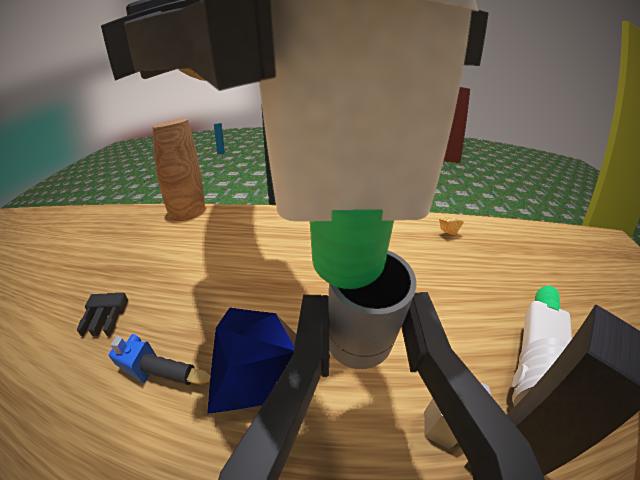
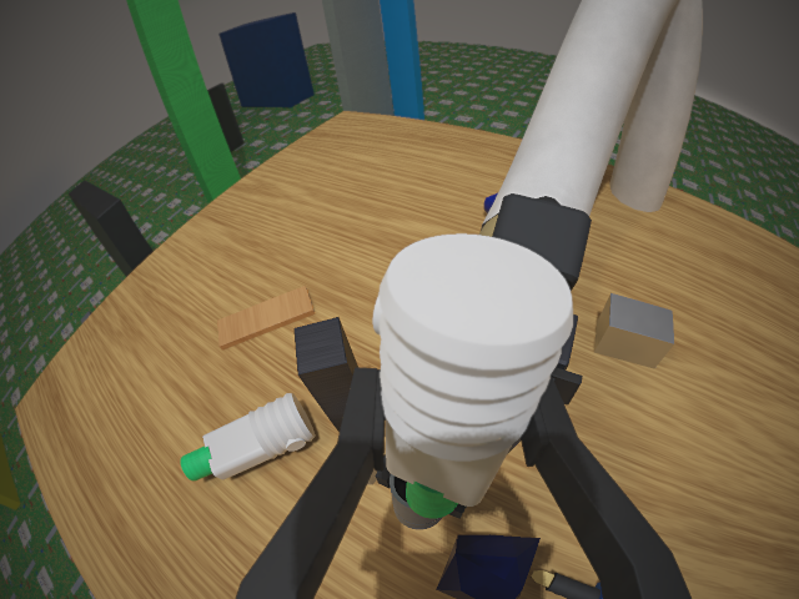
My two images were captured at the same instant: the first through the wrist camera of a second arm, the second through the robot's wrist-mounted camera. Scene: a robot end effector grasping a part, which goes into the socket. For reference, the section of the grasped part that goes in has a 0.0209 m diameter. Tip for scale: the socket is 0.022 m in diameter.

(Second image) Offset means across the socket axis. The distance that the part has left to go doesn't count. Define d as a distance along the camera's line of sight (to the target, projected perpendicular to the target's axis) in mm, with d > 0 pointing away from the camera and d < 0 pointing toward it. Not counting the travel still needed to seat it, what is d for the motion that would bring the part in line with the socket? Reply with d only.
6.7
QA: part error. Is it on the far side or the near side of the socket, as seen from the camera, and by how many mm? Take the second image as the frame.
Near side, 6.7 mm
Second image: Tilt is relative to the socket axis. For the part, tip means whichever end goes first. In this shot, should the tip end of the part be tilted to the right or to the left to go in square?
It should be tilted to the right.
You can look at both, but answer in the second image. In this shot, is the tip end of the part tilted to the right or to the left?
It's tilted to the left.
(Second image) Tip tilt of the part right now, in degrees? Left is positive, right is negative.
+3°
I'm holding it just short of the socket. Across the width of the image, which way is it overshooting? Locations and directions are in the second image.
To the right.
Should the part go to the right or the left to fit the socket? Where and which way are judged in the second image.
It should go to the left.
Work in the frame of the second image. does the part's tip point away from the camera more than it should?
no
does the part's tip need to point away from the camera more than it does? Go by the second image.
yes
